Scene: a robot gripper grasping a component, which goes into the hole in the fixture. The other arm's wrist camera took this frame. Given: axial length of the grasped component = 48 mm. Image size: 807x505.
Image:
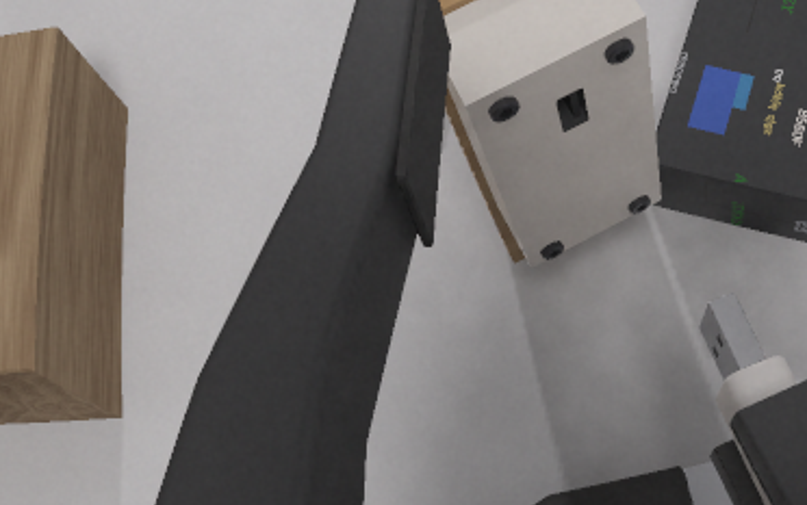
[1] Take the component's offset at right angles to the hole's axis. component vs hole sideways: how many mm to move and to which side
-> 3.0 mm, left

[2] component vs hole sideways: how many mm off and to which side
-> 3.0 mm, right

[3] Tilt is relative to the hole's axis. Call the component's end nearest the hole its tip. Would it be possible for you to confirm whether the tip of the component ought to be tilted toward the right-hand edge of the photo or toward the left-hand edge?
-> It ought to be tilted toward the left-hand edge.

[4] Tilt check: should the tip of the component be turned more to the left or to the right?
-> left

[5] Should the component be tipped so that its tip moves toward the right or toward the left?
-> Its tip should move toward the left.
